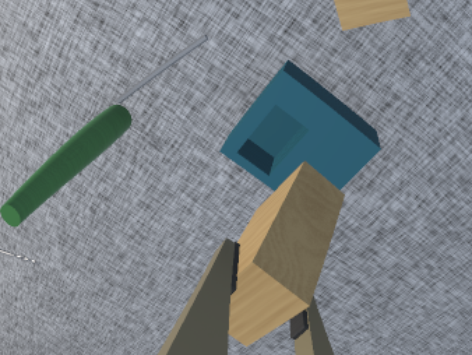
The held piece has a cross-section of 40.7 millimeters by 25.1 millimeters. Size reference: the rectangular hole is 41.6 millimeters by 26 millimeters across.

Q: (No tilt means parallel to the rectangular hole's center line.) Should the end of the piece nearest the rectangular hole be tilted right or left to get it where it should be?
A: left
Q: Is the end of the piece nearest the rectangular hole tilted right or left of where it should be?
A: right
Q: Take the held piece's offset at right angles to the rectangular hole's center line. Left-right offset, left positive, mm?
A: -21.7 mm
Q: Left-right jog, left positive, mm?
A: 21.7 mm
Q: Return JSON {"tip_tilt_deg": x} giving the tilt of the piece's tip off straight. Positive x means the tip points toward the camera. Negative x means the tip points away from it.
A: {"tip_tilt_deg": 4}
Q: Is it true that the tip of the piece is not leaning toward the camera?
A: No
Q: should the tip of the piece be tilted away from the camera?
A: yes
